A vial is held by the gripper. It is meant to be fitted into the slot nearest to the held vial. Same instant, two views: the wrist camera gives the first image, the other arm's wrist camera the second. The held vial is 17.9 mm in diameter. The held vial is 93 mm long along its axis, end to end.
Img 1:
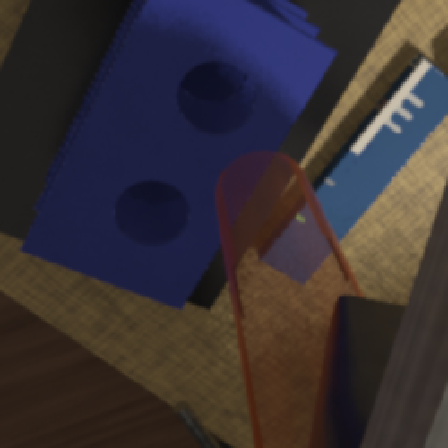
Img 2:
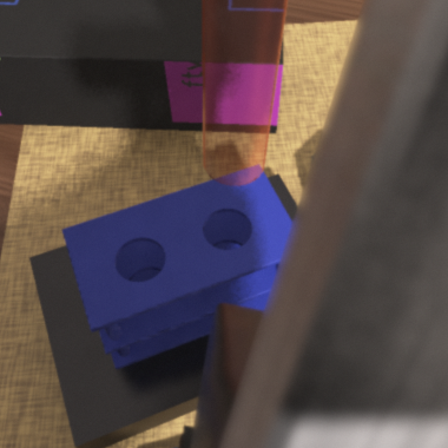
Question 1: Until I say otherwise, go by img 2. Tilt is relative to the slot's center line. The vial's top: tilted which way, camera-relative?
Away from the camera.
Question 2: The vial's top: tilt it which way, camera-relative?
Toward the camera.
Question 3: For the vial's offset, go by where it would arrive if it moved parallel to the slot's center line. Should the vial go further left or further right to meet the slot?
left
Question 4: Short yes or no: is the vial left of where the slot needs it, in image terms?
No
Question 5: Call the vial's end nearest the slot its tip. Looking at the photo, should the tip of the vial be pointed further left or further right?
It should be pointed further right.
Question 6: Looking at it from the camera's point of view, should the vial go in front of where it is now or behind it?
behind
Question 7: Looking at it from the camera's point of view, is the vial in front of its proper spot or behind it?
front
